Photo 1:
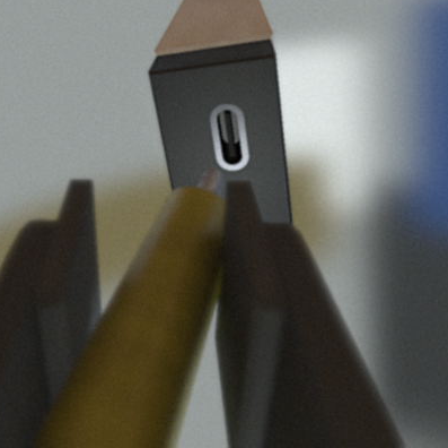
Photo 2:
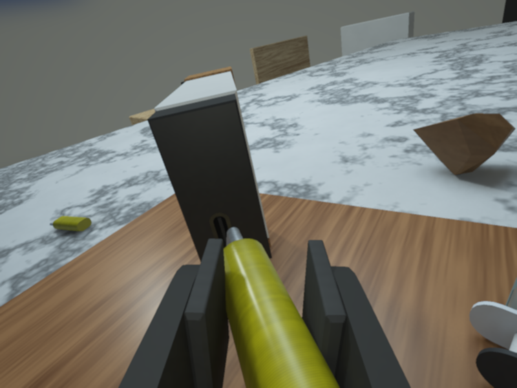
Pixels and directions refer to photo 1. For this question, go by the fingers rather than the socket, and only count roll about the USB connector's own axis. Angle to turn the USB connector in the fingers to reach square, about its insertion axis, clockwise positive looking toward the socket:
-3.3°

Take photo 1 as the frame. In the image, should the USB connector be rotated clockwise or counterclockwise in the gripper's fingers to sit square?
counterclockwise

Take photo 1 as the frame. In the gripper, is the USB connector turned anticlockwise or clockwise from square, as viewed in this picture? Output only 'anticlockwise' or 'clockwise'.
clockwise

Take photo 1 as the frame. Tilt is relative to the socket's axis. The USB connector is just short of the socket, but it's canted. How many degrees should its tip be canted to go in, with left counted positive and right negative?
+10.8°

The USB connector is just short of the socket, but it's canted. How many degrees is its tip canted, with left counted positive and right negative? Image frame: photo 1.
-10.8°

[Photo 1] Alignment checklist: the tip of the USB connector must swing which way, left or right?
left

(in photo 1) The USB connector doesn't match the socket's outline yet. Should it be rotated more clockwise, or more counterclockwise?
It should be rotated more counterclockwise.

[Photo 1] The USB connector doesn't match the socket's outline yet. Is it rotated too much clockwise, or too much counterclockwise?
It's rotated too much clockwise.

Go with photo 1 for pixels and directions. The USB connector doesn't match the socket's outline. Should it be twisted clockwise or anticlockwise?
anticlockwise

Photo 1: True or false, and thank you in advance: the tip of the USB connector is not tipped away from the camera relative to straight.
True

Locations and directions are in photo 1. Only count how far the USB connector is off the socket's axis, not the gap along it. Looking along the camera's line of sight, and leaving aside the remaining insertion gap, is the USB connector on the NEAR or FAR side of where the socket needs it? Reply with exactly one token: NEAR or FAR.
FAR

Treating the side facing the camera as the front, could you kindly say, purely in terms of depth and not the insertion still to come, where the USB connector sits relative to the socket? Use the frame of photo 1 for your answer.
Behind it

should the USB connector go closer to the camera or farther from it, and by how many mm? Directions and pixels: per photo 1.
closer to the camera, 3 mm

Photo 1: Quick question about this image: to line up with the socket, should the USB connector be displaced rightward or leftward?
It should be displaced rightward.

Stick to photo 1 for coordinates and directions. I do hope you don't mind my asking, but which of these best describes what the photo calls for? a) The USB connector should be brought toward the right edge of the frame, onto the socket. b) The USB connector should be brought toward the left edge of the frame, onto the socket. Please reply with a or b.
a
